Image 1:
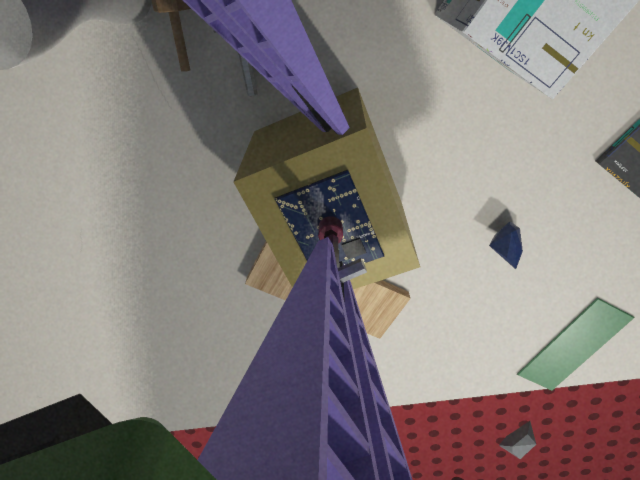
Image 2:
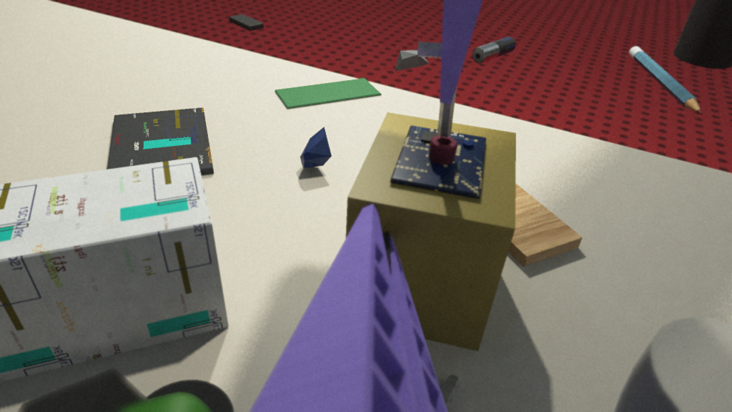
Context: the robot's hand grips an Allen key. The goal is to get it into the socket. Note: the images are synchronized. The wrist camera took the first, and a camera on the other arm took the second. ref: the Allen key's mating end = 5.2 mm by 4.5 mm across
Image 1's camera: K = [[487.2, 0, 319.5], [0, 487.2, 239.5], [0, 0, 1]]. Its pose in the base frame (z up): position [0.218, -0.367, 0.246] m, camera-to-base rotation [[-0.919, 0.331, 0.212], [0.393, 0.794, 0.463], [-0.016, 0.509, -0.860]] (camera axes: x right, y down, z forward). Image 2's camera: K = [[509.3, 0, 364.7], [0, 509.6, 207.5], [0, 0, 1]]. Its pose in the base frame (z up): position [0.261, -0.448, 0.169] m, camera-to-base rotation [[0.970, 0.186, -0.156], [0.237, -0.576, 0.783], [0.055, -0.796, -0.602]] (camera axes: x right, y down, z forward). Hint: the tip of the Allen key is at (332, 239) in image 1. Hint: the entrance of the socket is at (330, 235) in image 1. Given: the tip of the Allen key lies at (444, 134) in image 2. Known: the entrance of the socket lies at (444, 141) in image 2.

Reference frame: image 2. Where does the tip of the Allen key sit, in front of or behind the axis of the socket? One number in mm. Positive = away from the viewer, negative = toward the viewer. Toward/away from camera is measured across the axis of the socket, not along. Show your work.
Image 2: tip at (444, 134), socket at (444, 141)
Image 1: tip at (332, 239), socket at (330, 235)
Let g be the gap along the axis, d the offset away from image 2's camera, and s the offset to the right in image 2
s ≈ -0.5 mm
In image 2 it looks 2.6 mm out along the axis: 0.88 g + 0.48 d = 2.6
In image 1 it looks 1.6 mm out along the axis: 0.5 g + 0.79 d + 0.35 s = 1.6
Solving: g = 2.6 mm, d = 0.6 mm
So: 0.6
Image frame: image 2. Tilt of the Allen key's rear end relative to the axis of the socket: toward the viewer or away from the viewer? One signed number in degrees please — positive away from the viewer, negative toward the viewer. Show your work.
If it were straight, the Allen key would be seen about 62° from end-on
It's seen about 56° from end-on
Its rear end leans 62 - 56 = 6° toward the viewer, so its tip points away from the viewer
So: -6
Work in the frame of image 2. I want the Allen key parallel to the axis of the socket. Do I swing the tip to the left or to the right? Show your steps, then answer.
Tip at (444, 134)
10 mm back along its center line: (446, 111)
If it were straight, that would be at (448, 109)
The difference has a component of 1.4 px to the left
At about 2.77 px/mm, that's 1.4 / 2.77 = 0.5 mm
Its rear end leans asin(0.5 / 10) = 3° that way, so its tip points to the right
So: Left
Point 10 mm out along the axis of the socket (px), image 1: (330, 248)
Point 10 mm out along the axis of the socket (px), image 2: (448, 117)
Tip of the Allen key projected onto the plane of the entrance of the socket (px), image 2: (443, 140)
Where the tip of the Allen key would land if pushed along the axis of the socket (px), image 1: (332, 236)
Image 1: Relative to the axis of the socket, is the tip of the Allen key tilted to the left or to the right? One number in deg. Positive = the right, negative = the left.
0
